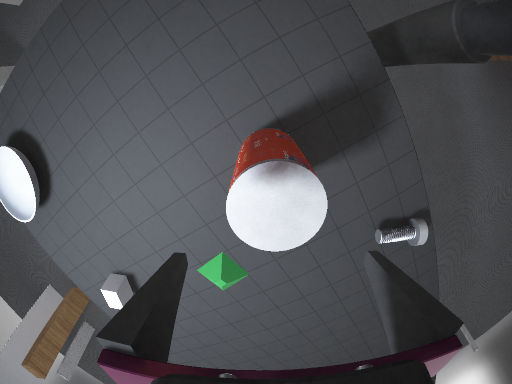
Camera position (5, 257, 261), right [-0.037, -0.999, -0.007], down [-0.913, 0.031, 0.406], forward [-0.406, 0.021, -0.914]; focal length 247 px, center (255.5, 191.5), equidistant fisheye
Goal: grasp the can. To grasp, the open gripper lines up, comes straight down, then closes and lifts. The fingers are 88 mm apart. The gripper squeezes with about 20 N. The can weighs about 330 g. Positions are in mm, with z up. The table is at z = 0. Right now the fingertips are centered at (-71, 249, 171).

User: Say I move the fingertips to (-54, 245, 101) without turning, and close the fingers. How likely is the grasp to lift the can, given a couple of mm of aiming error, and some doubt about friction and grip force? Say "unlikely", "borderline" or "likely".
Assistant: likely

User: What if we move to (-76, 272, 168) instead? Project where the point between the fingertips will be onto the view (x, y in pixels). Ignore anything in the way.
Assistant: (233, 264)

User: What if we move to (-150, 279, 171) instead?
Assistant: (233, 346)

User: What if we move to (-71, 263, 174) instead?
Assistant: (248, 265)

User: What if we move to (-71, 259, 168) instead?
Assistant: (259, 257)
